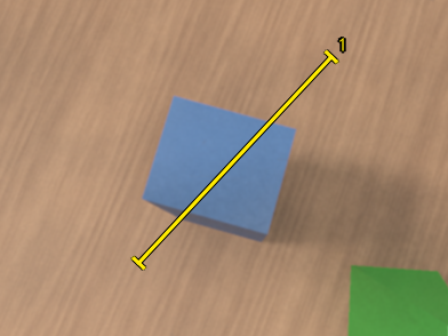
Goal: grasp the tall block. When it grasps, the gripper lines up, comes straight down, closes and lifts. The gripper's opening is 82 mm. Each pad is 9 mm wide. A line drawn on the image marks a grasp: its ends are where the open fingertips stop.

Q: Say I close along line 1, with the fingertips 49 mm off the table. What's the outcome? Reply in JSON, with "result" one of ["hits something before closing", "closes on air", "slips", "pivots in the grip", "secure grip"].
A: {"result": "secure grip"}
